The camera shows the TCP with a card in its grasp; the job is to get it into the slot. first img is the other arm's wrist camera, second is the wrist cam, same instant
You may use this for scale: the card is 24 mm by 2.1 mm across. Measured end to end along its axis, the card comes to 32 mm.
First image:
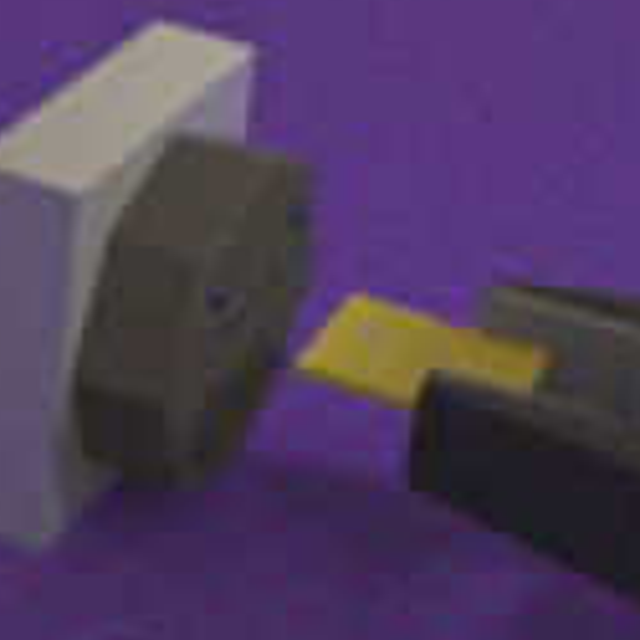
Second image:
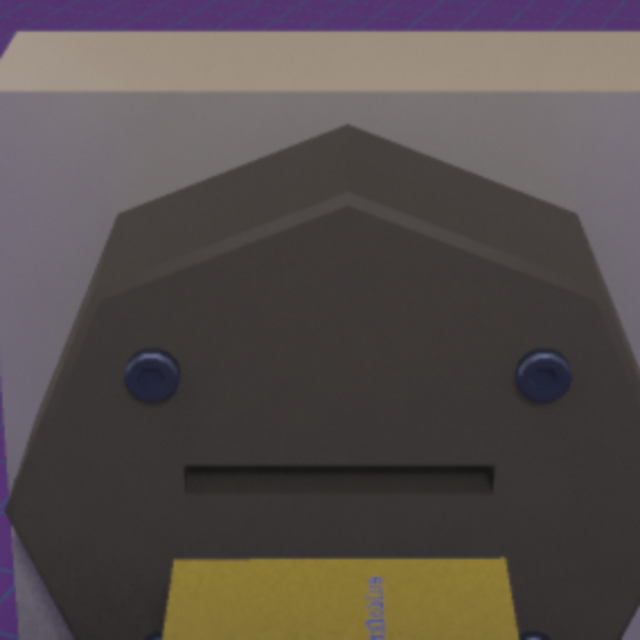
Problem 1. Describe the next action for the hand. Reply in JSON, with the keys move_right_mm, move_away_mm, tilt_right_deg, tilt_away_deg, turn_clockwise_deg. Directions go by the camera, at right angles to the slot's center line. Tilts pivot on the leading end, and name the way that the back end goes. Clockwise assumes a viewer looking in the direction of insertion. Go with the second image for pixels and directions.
{"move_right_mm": -0.1, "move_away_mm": -0.1, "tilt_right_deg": 0, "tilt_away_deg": 0, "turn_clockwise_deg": 0}
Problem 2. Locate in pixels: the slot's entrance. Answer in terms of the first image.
(248, 308)
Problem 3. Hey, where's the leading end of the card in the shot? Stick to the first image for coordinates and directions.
(323, 333)
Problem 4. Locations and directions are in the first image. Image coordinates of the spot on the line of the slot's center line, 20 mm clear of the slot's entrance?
(371, 348)
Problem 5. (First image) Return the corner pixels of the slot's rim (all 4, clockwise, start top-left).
(281, 267), (279, 282), (214, 351), (216, 336)
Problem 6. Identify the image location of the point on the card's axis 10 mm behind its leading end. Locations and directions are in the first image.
(386, 352)
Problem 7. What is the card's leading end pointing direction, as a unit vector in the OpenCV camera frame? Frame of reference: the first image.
[-0.85, -0.23, 0.48]
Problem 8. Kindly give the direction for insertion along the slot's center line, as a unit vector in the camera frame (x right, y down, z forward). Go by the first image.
[-0.84, -0.24, 0.48]
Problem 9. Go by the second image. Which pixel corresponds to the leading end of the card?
(339, 569)
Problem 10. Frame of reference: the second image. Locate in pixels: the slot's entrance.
(339, 479)
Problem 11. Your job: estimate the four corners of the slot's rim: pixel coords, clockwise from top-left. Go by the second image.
(183, 465), (494, 465), (493, 494), (184, 494)
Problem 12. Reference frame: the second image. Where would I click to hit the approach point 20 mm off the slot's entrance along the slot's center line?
(338, 633)
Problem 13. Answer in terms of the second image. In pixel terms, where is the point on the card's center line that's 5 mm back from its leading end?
(340, 611)
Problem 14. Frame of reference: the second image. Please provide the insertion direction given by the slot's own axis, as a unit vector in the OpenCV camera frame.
[0.00, -0.32, 0.95]
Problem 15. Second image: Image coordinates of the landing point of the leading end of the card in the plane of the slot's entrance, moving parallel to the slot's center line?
(340, 481)
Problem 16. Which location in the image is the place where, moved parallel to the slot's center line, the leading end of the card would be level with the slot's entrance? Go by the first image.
(248, 309)
